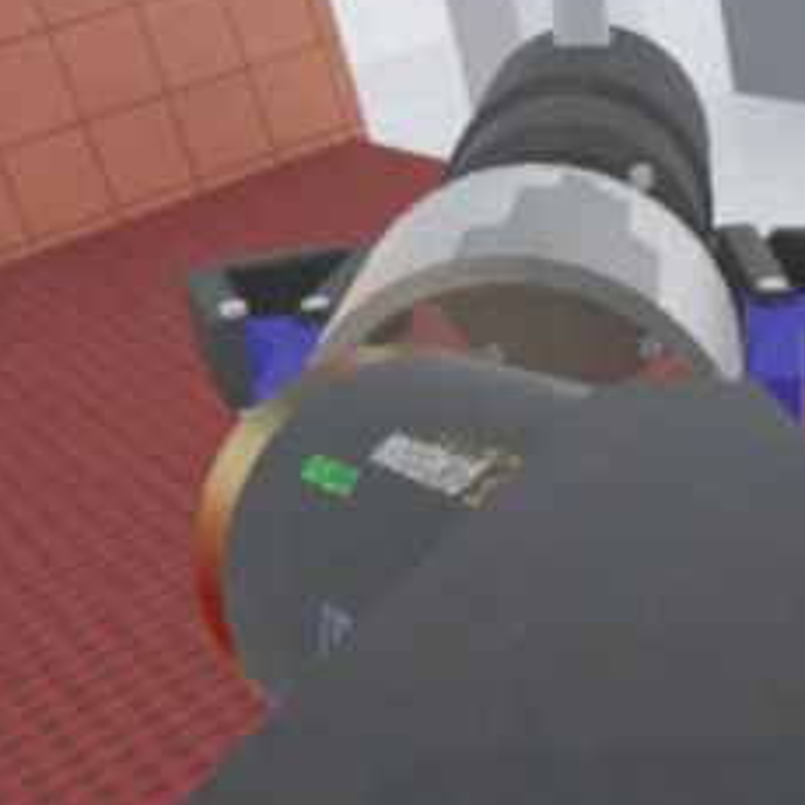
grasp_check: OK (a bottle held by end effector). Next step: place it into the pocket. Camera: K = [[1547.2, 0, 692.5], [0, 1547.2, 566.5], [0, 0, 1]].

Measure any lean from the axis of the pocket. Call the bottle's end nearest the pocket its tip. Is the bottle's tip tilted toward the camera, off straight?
No.

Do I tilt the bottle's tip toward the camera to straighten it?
Yes.

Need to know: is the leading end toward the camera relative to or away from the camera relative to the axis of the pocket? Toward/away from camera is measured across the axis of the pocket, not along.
Away

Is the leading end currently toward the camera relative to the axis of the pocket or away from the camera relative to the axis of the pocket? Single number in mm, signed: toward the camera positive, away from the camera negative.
-7.2

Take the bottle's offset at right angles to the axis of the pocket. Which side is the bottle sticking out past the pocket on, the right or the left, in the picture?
left

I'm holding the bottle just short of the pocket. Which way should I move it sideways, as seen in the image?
Right.
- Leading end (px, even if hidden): (388, 540)
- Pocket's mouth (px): (517, 483)
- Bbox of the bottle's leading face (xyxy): [206, 358, 550, 713]
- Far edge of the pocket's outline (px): (464, 651)
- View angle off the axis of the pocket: 26°
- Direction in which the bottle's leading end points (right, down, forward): [-0.54, -0.21, 0.82]
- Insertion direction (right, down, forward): [0.00, -0.47, 0.88]
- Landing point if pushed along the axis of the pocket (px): (405, 494)
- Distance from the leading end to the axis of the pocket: 17.0 mm
